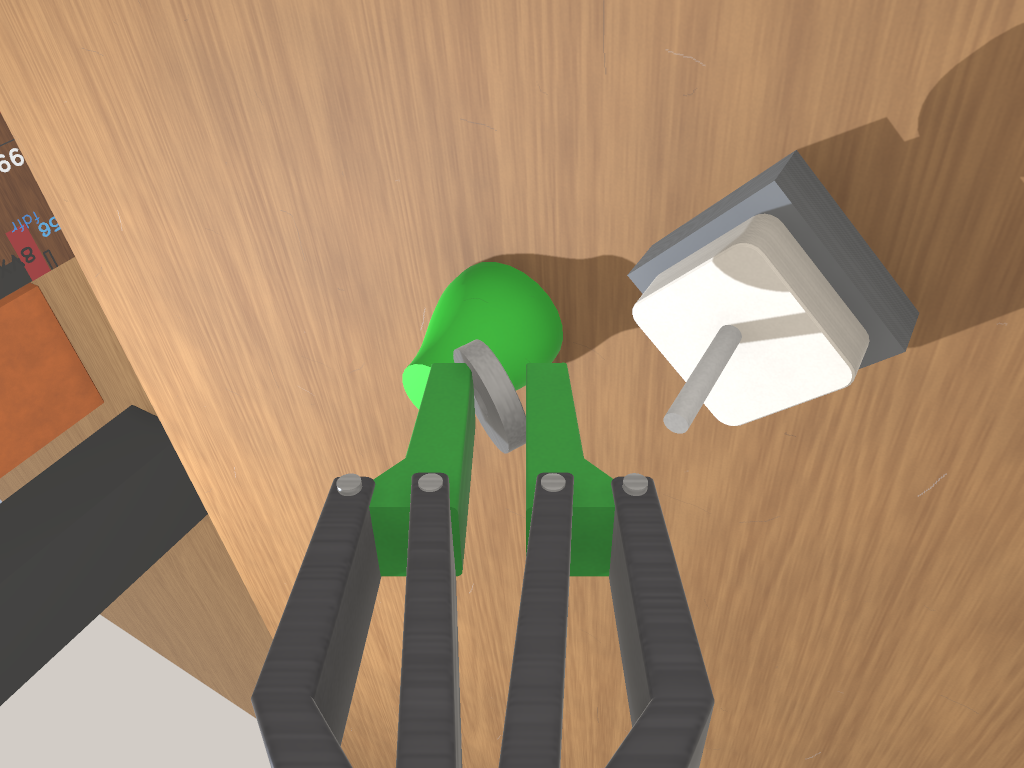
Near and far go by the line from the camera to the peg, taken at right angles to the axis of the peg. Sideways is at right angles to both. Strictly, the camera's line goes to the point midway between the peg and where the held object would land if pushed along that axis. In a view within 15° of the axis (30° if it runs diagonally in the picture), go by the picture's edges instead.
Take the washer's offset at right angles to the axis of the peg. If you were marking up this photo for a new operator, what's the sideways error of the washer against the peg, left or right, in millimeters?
Left, 37 mm
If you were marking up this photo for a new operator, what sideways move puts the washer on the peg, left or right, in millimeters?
Right, 37 mm
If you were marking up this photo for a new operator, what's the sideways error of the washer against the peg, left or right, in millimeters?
Left, 37 mm
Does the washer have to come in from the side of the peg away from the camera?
Yes
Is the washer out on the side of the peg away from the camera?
Yes
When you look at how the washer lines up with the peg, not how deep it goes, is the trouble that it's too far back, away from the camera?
Yes
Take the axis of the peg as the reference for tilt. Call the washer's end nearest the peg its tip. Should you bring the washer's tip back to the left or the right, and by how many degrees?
The left, 25°
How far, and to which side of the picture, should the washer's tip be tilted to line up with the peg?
25° to the left
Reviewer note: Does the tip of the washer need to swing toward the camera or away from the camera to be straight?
The tip needs to swing 21° away from the camera.
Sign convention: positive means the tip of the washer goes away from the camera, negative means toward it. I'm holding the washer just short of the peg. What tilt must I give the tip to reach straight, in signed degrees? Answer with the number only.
21
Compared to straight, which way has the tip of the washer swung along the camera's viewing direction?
Toward the camera
